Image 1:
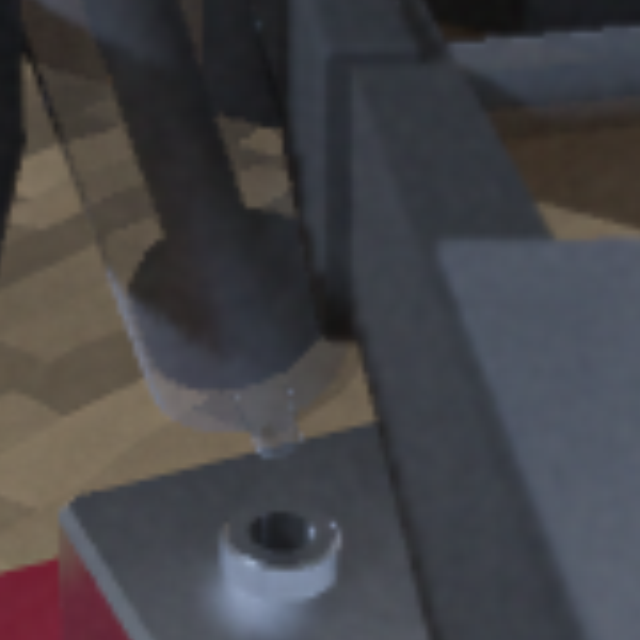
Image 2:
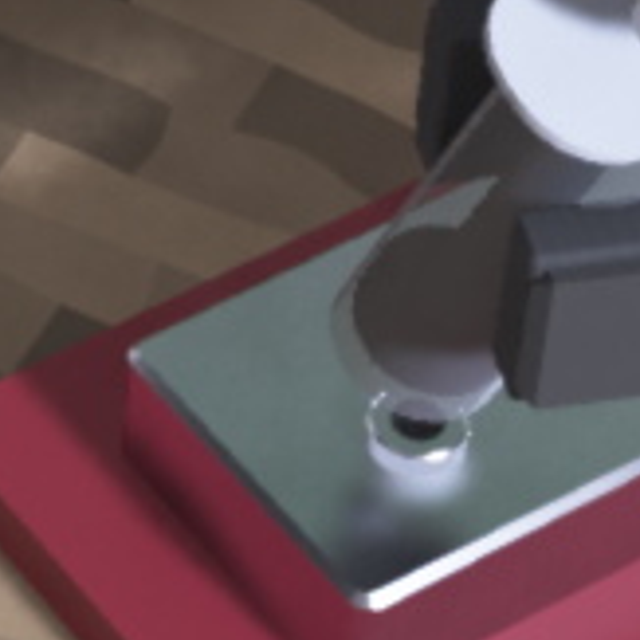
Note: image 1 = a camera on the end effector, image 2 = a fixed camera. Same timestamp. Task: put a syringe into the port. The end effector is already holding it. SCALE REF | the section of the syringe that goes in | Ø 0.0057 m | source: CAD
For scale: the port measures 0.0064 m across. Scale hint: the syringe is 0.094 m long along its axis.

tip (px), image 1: (277, 441)
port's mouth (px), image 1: (280, 531)
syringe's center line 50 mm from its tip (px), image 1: (137, 23)
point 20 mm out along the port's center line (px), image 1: (279, 338)
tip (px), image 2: (378, 387)
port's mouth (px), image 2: (418, 419)
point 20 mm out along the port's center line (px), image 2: (434, 302)
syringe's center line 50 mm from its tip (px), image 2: (554, 170)
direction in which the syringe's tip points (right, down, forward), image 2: [-0.21, 0.50, 0.84]
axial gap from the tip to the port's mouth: 6 mm
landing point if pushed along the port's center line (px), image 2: (373, 424)
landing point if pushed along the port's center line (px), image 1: (278, 500)
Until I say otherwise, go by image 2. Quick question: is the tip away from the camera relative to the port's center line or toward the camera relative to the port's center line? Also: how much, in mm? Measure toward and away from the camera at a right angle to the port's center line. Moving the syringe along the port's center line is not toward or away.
toward, 2 mm
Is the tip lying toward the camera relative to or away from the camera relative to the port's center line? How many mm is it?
toward, 2 mm
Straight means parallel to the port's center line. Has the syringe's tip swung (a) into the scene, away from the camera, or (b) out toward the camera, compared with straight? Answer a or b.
a
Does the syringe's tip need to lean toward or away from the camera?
It needs to lean toward the camera.
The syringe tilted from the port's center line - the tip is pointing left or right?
left
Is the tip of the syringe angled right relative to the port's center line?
no
